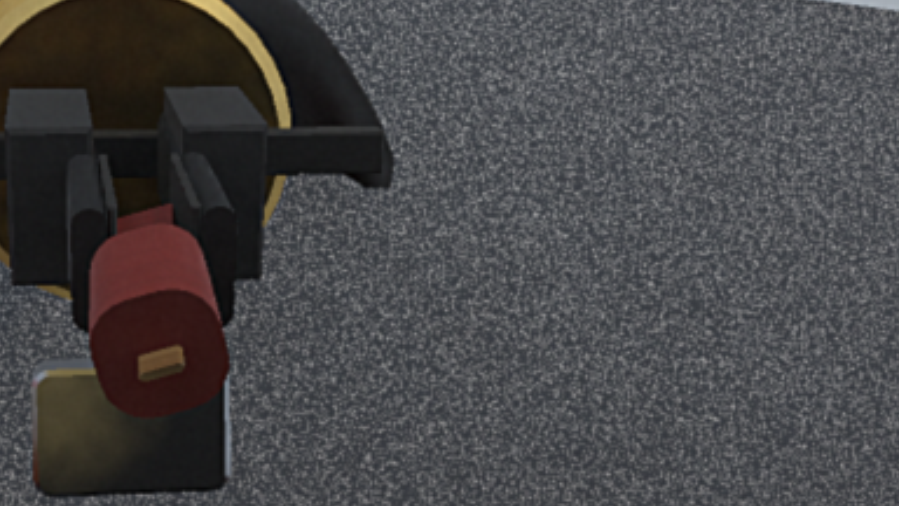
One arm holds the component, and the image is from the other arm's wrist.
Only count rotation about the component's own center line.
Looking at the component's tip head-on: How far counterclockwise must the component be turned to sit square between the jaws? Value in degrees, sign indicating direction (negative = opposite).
-16

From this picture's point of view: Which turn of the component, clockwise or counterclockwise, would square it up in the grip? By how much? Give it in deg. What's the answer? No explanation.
clockwise, 16°

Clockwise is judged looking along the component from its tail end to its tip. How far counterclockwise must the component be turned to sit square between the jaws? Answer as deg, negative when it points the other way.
+16

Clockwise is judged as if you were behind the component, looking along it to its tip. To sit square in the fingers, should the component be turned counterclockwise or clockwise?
counterclockwise
